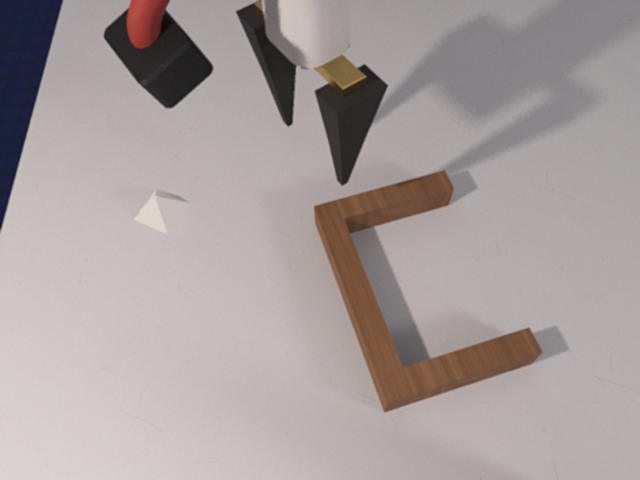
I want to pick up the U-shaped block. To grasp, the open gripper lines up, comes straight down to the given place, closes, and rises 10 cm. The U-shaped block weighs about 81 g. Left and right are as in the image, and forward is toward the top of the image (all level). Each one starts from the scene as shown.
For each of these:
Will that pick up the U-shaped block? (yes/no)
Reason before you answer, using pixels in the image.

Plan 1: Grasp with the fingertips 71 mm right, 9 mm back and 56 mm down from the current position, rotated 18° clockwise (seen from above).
Open fingertips: (395, 177) and (425, 239)
Their height above the table: 11 mm
Way in: clear.
The fingers overlap it by 13 mm from their tips.
Width at the pads: 17 mm
Once gripped, the pads press on it head-on.
Weight: about 81 g
Center of mass: (396, 287), 75 mm horizontally from the middle of where it's gripped
The pads can hold that.
Answer: yes

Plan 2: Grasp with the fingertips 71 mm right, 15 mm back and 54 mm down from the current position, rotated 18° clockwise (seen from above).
Open fingertips: (395, 181) and (426, 244)
Their height above the table: 13 mm
Way in: clear.
The fingers overlap it by 10 mm from their tips.
Width at the pads: 17 mm
Once gripped, the pads press on it head-on.
Weight: about 81 g
Center of mass: (396, 287), 75 mm horizontally from the middle of where it's gripped
The pads can hold that.
Answer: yes
